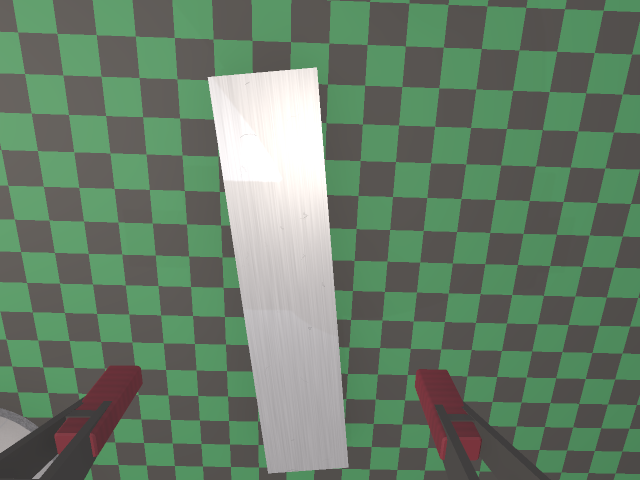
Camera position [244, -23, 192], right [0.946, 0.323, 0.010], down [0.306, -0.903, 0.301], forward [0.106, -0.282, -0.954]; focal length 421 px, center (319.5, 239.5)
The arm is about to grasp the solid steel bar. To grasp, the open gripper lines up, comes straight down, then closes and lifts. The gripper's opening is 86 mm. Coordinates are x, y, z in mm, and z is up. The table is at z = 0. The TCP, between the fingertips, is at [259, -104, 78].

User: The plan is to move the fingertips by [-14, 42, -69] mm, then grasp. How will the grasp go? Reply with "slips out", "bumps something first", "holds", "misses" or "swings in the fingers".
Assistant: swings in the fingers

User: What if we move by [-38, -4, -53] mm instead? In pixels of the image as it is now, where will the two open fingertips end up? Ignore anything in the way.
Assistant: [102, 283] and [303, 286]

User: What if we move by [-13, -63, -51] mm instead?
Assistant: [130, 410] and [314, 412]

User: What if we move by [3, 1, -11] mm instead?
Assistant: [164, 354] and [417, 358]

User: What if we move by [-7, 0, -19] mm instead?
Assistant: [142, 337] and [384, 340]

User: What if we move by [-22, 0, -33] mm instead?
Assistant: [118, 306] and [342, 309]

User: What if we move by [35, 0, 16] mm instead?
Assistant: [243, 441] and [539, 444]

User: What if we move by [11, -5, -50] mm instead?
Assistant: [210, 320] and [409, 323]

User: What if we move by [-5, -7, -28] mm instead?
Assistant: [155, 342] and [380, 345]
